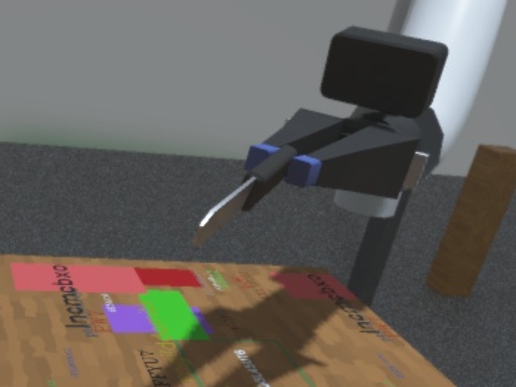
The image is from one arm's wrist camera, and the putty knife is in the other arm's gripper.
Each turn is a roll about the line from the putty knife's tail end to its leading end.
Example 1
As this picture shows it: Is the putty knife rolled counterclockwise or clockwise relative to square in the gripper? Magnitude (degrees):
clockwise, 13°
